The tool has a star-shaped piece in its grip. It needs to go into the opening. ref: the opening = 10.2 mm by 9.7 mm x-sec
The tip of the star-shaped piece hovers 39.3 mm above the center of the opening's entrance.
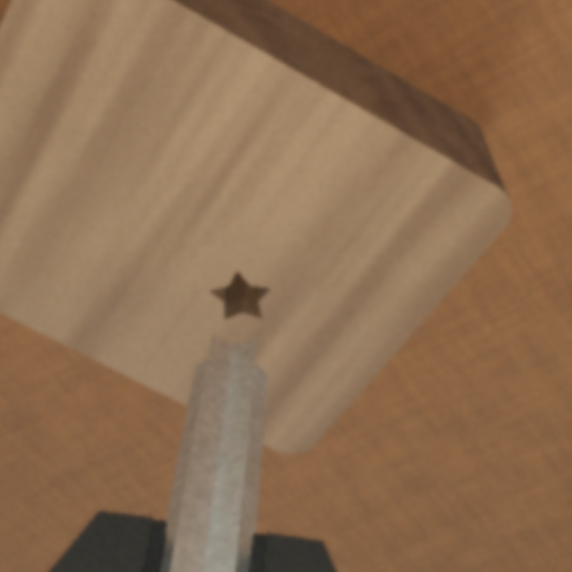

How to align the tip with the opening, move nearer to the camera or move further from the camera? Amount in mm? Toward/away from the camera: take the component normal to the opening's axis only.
further, 20.2 mm
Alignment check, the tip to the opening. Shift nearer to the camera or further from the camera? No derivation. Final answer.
further
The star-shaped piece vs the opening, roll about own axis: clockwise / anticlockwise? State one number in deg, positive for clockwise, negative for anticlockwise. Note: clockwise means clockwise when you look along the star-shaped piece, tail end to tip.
-26
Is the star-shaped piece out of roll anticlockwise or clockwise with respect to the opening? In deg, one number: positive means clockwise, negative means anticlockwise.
-26
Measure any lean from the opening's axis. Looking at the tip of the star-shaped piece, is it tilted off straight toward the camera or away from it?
Away
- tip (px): [232, 360]
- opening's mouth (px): [240, 297]
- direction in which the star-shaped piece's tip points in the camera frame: [0.10, -0.41, 0.91]
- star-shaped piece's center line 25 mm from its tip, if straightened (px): [207, 554]
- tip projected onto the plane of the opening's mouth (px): [254, 189]
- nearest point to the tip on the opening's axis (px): [216, 490]
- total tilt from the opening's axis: 2°
